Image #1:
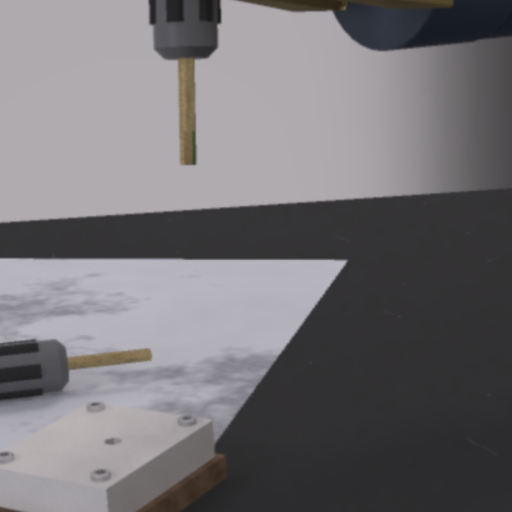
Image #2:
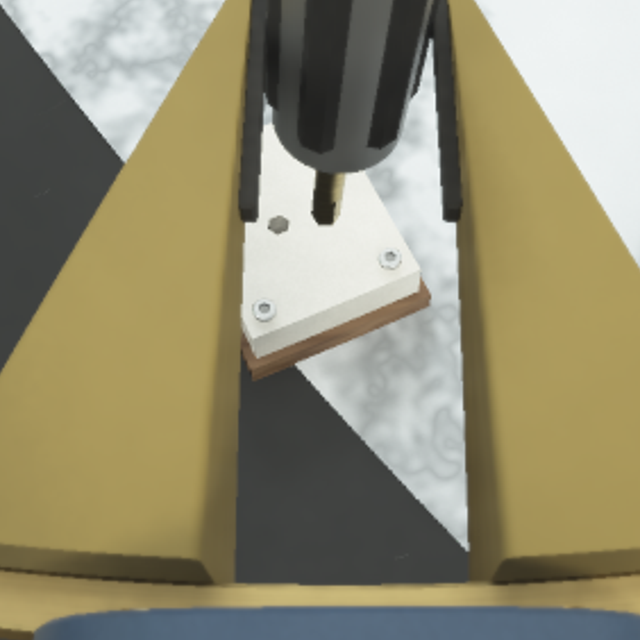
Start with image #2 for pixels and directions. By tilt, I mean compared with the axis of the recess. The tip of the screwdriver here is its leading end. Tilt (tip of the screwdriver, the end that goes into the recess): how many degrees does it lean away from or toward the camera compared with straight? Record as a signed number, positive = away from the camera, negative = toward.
6.5°

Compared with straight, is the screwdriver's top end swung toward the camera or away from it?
The top end is swung toward the camera.

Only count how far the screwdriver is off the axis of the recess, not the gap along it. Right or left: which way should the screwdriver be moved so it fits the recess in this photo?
left

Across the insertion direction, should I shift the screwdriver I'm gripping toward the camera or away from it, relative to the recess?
I should shift it away from the camera.

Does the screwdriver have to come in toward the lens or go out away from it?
out

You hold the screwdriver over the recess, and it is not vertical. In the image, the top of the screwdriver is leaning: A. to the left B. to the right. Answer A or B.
B

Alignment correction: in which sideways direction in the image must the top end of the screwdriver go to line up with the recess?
Left
